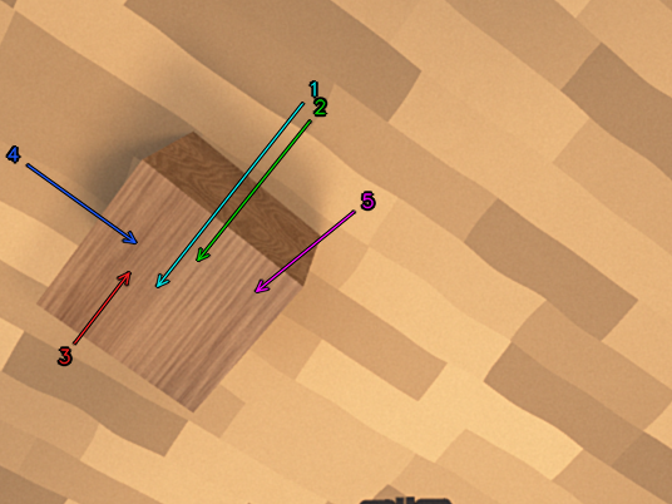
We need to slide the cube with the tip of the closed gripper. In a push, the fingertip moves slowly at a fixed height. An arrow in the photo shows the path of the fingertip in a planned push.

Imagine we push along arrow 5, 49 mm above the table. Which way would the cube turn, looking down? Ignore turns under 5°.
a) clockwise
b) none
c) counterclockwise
a
